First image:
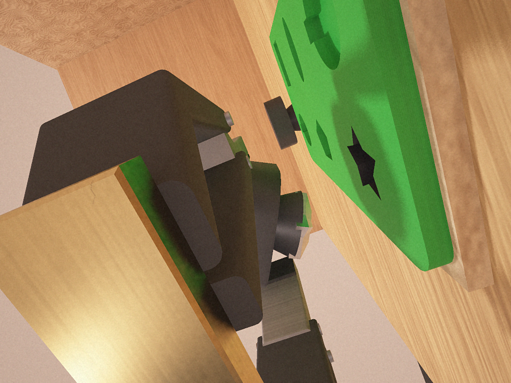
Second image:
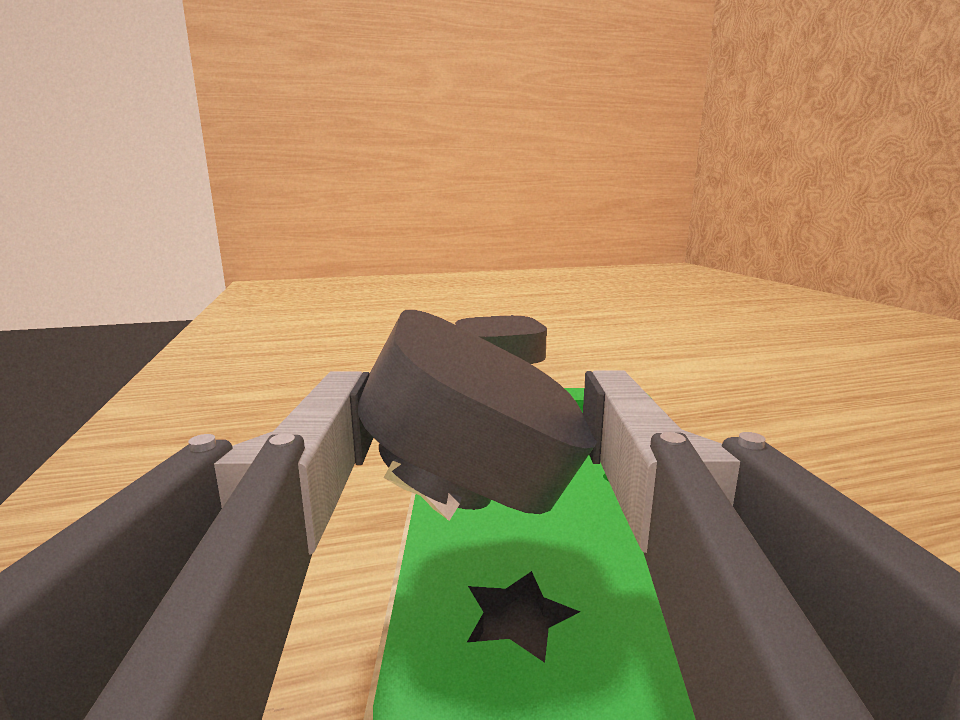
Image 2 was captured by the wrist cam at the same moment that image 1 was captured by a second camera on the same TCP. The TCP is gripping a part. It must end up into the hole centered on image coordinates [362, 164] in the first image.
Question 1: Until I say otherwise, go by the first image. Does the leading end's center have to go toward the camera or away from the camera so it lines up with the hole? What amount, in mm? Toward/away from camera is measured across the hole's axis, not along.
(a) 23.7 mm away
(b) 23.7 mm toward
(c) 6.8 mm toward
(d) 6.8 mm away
b
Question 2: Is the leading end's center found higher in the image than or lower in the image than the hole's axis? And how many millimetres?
lower, 18.5 mm
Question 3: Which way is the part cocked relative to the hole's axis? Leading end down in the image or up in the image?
down
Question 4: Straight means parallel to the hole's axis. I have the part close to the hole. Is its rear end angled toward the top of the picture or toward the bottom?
Top
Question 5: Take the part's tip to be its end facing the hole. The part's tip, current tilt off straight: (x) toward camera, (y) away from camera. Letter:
y
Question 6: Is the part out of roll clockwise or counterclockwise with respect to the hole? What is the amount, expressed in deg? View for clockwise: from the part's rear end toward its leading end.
counterclockwise, 4°
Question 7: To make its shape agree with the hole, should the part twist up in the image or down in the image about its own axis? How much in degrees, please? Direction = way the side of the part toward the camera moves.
down, 4°
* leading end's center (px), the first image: x=308, y=226
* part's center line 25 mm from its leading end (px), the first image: x=261, y=220
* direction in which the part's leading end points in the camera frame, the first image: [0.99, 0.11, 0.04]
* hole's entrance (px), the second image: x=518, y=612
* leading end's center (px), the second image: x=425, y=488
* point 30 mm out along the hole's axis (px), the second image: x=520, y=520
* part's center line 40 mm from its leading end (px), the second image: x=493, y=374
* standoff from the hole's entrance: 31.1 mm
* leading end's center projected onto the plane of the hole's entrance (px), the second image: x=428, y=577
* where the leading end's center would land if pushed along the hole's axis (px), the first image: x=366, y=204
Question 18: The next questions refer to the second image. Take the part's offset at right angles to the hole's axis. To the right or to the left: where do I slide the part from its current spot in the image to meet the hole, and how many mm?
To the right, 26.2 mm
